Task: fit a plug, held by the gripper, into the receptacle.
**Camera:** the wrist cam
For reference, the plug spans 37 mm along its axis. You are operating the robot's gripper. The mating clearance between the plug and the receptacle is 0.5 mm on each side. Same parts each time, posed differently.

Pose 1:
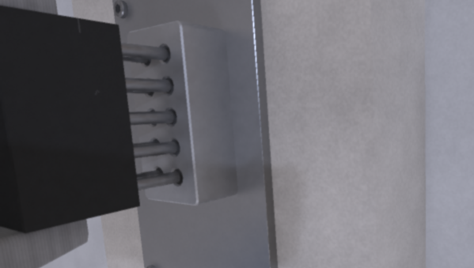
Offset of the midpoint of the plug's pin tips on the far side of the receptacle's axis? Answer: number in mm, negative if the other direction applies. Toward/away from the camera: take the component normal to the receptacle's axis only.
0
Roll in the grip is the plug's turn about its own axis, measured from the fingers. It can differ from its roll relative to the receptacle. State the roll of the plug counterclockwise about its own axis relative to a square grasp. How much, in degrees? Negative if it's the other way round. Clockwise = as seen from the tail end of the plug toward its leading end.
0
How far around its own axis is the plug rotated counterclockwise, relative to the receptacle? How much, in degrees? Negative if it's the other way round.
0
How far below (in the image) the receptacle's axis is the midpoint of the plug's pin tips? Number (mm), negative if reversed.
0
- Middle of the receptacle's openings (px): (160, 117)

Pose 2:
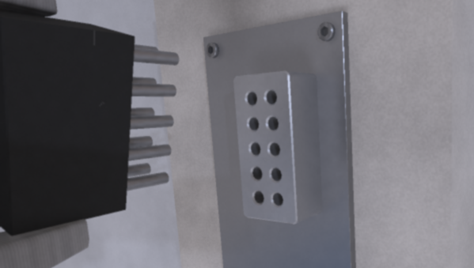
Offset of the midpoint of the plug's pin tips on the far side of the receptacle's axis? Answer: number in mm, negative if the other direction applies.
10
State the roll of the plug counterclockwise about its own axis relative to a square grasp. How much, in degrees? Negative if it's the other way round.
-16
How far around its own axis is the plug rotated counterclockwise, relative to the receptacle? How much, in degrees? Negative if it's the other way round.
-16
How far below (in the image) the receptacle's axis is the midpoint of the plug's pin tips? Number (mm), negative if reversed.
-12
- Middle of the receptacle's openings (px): (264, 149)

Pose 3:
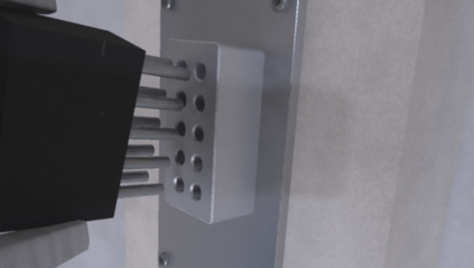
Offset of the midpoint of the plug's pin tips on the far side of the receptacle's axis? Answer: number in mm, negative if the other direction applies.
4
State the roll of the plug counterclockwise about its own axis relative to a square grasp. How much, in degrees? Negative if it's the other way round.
-22
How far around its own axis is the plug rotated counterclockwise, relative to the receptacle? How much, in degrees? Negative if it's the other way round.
-12
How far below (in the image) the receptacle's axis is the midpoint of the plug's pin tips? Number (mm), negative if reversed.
-1
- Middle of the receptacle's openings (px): (188, 131)

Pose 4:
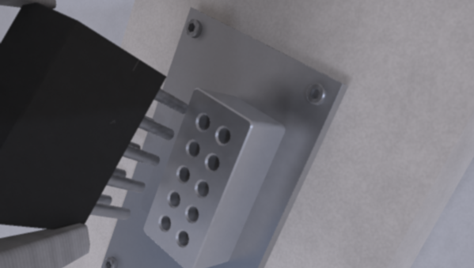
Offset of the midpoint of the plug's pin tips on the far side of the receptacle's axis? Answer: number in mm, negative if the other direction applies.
11
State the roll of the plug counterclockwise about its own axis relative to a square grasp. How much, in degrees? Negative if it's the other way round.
-24
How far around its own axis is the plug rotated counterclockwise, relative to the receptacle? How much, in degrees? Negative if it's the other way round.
5
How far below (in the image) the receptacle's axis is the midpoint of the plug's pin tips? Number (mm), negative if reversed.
-7
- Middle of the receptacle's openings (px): (192, 181)

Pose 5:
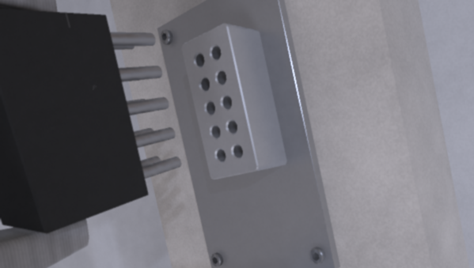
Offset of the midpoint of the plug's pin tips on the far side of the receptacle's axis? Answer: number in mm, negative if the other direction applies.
-4
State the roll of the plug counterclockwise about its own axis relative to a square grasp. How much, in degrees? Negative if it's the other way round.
0
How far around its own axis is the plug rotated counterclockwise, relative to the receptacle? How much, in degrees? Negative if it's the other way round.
-11
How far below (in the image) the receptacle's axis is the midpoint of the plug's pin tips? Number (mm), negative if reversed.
-1
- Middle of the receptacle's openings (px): (217, 105)

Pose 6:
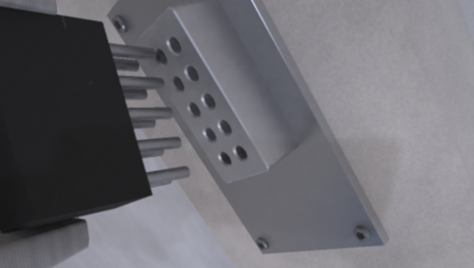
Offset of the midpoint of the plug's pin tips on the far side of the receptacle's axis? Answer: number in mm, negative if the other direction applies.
7
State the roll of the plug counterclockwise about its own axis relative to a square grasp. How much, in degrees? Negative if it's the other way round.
16
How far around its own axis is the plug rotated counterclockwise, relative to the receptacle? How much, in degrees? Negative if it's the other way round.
0
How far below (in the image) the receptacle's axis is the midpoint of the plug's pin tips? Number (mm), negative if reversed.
-2
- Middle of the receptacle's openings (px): (200, 106)
